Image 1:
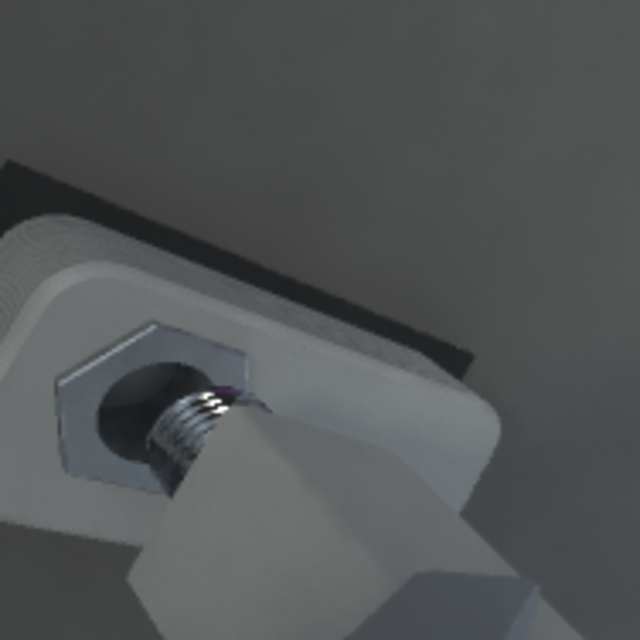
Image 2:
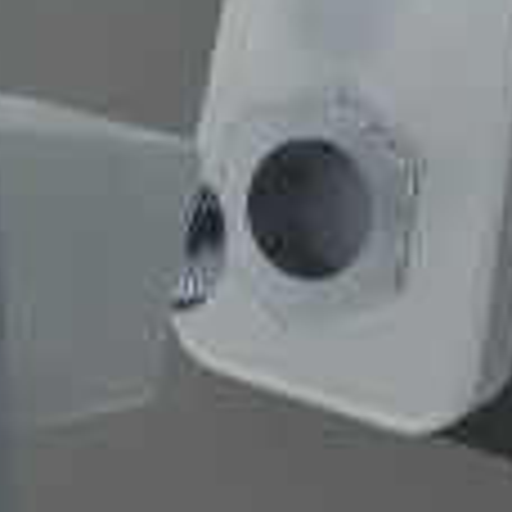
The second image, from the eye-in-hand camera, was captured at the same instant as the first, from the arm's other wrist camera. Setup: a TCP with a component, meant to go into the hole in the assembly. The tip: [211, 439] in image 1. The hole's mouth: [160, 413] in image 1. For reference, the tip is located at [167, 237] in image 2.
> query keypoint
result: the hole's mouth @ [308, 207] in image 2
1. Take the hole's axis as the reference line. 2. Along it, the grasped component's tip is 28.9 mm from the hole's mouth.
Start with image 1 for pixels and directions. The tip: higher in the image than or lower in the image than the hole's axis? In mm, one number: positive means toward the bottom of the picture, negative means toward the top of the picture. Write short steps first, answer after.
Tip at [211, 439], hole at [160, 413]
Gap along the axis ≈ 28.9 mm
Pushed straight in, it lands at [150, 364]
Its miss has a component of 49.2 px toward the top of the picture
Scale that way ≈ 5.86 px/mm
Offset = 49.2 / 5.86 = 8.4 mm
Answer: -8.4
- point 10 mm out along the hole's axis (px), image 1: [179, 438]
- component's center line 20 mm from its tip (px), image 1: [262, 502]
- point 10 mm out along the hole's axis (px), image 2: [284, 207]
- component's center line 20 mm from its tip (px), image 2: [88, 240]
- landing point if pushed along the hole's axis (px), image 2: [252, 235]
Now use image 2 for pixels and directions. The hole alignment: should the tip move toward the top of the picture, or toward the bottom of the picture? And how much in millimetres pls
3.3 mm up
